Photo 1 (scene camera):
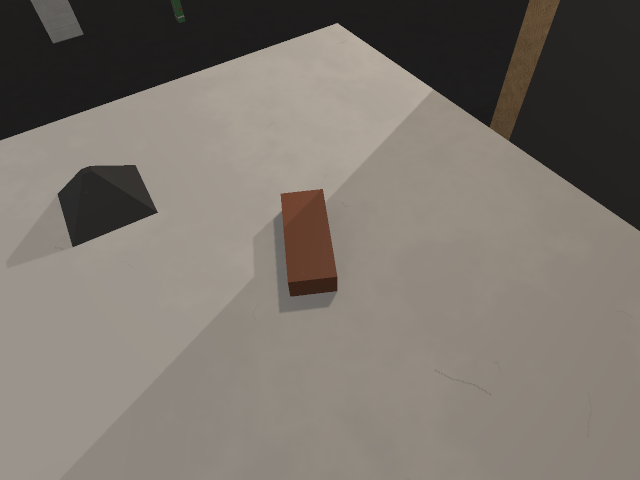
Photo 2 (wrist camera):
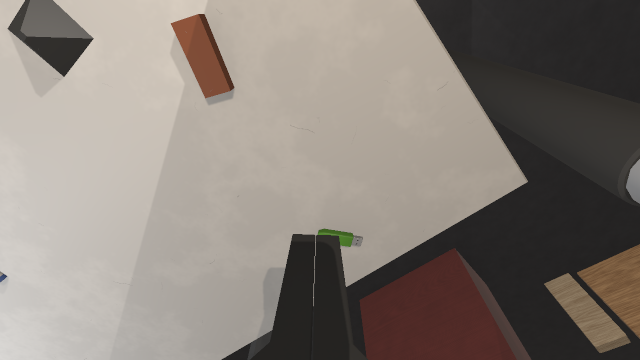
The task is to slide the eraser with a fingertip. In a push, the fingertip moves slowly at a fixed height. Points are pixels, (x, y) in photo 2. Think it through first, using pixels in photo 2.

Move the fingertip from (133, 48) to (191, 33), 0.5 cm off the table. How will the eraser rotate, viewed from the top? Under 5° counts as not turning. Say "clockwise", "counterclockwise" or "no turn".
Center of mass: (204, 57)
Looking along the push, its line passes 2.0 cm left of the center of mass.
Pushing on the left turns it clockwise.
Answer: clockwise
